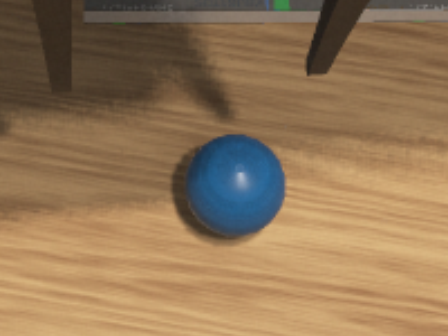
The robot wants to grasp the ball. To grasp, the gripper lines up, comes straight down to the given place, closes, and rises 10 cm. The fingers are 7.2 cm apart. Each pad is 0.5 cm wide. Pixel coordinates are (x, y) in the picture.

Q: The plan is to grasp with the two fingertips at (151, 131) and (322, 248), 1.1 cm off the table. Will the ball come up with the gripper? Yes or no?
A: Yes
